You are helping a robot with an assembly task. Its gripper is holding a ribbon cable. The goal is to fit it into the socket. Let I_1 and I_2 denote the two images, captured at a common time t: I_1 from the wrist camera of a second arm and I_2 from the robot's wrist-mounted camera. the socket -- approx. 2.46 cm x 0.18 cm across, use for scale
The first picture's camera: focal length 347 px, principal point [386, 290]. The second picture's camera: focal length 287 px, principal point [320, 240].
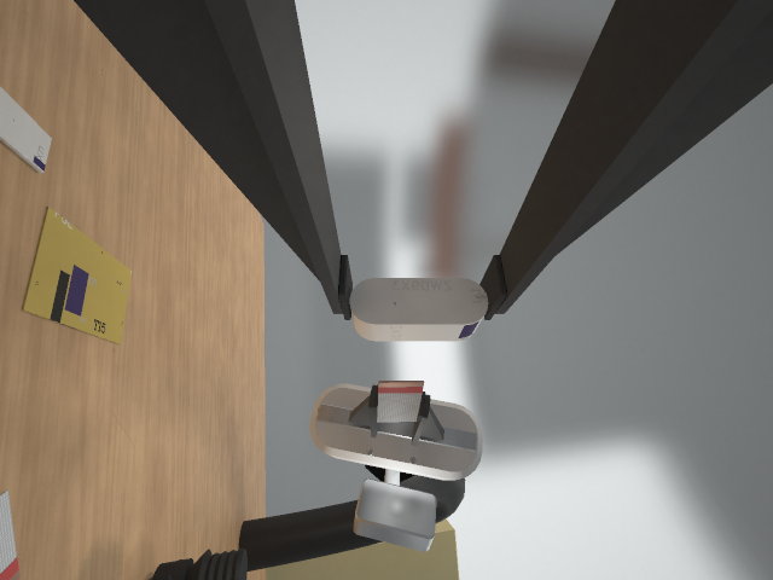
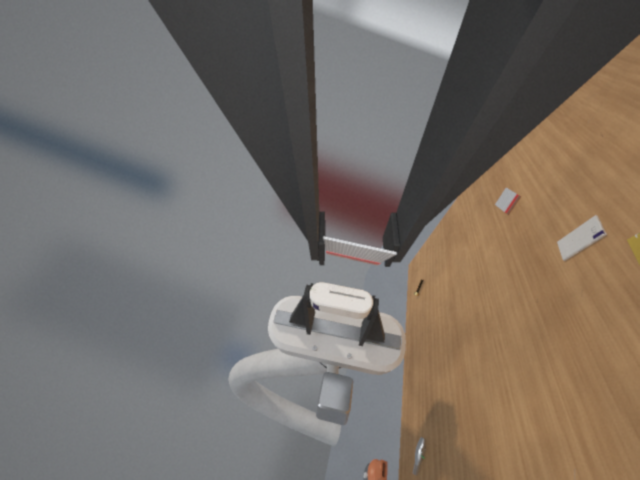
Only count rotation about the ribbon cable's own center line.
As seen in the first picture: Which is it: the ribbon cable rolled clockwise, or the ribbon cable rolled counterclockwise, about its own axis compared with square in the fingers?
counterclockwise
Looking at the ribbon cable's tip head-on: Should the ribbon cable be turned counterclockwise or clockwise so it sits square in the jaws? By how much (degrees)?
11.7 deg clockwise
